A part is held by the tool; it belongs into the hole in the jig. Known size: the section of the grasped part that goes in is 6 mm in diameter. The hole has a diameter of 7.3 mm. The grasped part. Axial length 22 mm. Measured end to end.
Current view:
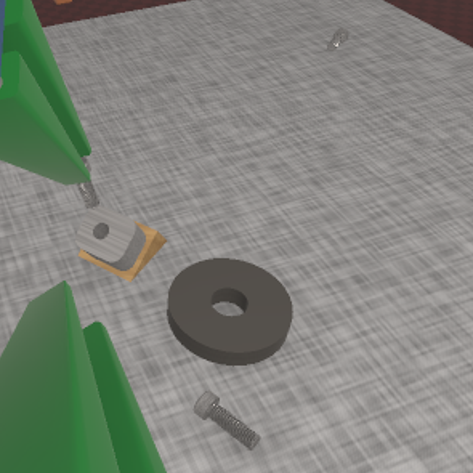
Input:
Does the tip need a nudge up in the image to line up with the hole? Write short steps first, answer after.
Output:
Tip at [92, 204], hole at [101, 231]
Gap along the axis ≈ 3.5 mm
Pushed straight in, it lands at [95, 207]
Its miss has a component of 24.2 px up in the image
Scale that way ≈ 2.23 px/mm
Offset = 24.2 / 2.23 = 10.9 mm
Final answer: No

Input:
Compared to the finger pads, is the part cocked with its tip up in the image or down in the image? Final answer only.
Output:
Down

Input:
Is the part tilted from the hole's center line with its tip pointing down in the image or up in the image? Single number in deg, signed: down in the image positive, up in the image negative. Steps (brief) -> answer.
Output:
Tip at [92, 204]
10 mm back along its center line: [85, 186]
If it were straight, that would be at [83, 196]
The difference has a component of 11.0 px up in the image
At about 2.27 px/mm, that's 11.0 / 2.27 = 4.8 mm
Its rear end leans asin(4.8 / 10) = 29° that way, so its tip points down in the image
Final answer: 29

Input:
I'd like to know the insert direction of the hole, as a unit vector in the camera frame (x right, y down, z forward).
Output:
[0.36, 0.30, 0.88]

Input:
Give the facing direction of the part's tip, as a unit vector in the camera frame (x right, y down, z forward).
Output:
[0.29, 0.73, 0.62]
